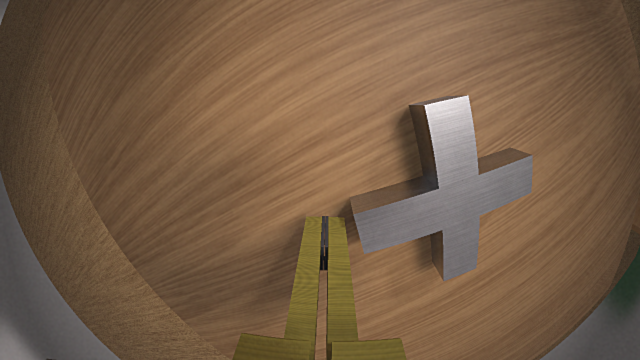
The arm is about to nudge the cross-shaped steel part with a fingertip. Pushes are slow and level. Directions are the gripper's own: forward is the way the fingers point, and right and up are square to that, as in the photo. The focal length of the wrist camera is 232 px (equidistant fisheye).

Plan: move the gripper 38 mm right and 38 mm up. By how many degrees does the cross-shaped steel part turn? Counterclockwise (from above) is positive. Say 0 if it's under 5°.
-25
